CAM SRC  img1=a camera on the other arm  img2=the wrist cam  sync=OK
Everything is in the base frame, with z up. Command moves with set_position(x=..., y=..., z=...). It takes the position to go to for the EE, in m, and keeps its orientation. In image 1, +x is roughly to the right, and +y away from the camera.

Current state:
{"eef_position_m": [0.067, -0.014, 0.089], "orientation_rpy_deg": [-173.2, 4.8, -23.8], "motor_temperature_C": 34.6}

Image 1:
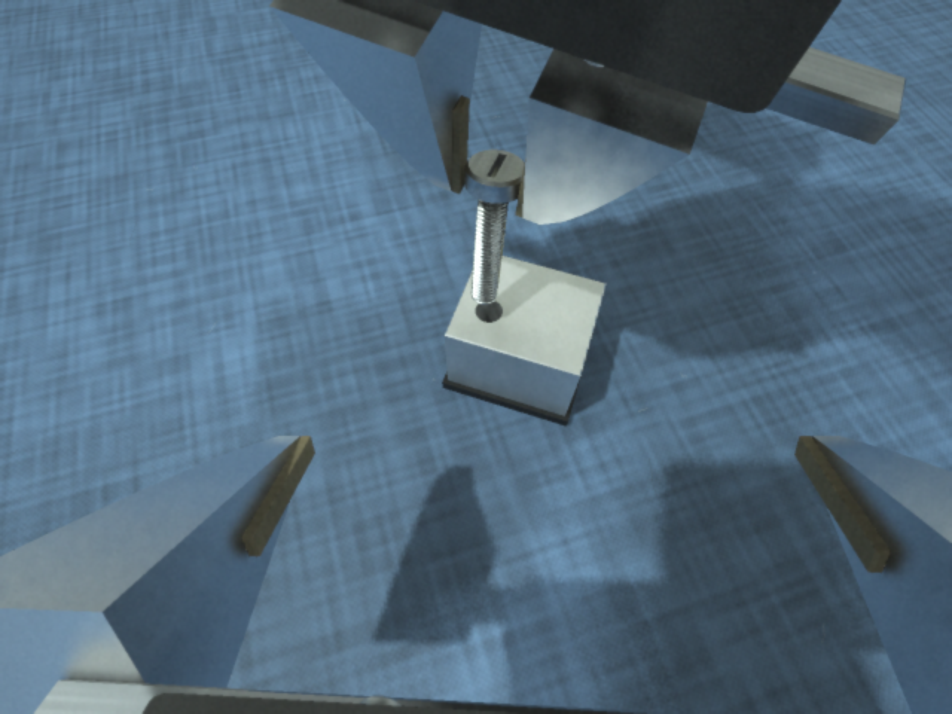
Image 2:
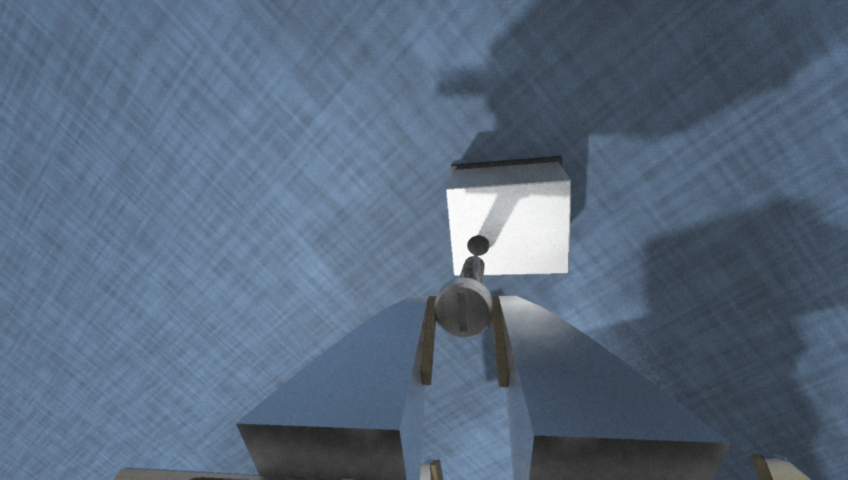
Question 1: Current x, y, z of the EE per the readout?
[0.067, -0.014, 0.089]
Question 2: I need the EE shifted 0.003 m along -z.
set_position(x=0.067, y=-0.014, z=0.086)
